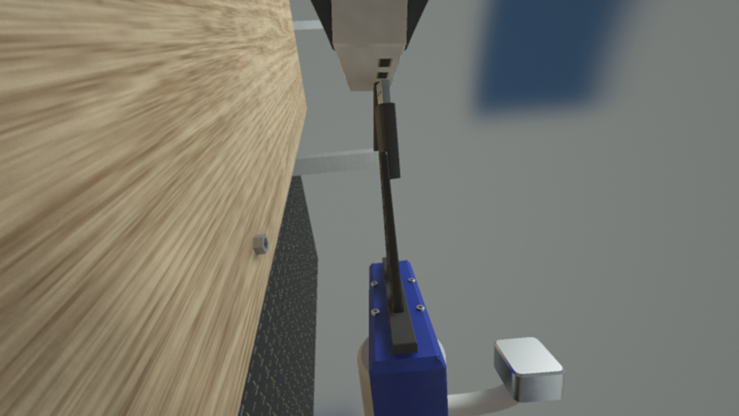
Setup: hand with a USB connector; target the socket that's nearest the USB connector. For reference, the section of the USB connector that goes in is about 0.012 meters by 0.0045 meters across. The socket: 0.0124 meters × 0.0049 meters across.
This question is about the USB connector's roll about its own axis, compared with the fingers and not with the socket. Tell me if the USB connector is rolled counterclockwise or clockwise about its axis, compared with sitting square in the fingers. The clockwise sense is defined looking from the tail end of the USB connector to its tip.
Clockwise

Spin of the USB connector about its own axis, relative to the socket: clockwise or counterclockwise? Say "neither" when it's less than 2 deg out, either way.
Clockwise

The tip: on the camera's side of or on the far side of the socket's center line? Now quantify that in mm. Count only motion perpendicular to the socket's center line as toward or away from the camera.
0.1 mm to the camera's side

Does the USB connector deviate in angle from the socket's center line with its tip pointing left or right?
Left

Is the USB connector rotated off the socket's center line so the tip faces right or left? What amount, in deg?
6 deg left
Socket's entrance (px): (382, 75)
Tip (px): (382, 82)
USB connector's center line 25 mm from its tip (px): (386, 128)
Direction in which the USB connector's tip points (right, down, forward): [-0.10, -0.97, -0.22]
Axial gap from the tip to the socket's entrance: 3.6 mm
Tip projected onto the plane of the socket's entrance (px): (382, 75)
